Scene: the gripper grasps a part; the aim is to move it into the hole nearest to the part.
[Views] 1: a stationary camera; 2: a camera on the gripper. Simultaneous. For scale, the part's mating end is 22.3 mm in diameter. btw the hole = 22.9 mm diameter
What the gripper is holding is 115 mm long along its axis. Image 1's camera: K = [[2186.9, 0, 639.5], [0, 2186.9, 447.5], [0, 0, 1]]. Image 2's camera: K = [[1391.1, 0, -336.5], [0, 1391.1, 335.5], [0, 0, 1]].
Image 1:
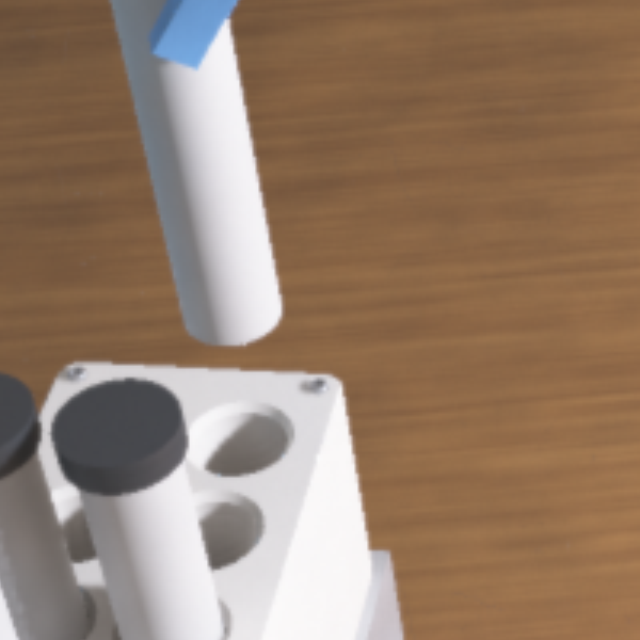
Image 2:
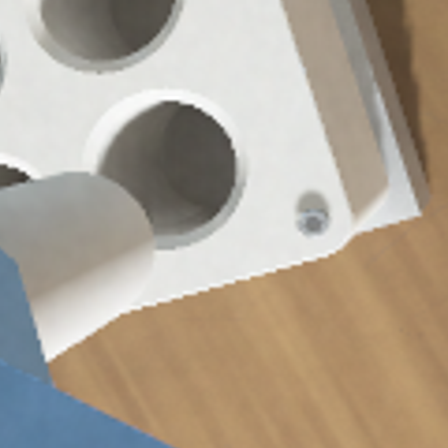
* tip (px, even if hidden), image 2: (75, 249)
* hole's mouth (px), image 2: (161, 170)
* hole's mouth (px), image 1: (239, 438)
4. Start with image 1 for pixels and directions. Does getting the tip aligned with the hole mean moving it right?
no
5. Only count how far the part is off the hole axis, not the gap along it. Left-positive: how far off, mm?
-5 mm
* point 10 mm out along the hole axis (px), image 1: (232, 408)
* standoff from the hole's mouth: 43 mm
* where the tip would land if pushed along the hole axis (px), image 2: (145, 218)
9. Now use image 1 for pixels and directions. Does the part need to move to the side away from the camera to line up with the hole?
Yes
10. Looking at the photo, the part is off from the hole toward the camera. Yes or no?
Yes
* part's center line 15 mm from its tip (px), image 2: (45, 262)
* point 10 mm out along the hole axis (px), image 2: (148, 175)
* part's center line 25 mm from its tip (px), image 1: (215, 230)
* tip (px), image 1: (233, 317)
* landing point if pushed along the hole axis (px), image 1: (261, 453)
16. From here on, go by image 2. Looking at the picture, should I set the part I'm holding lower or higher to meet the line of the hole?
higher
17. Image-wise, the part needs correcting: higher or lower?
Higher
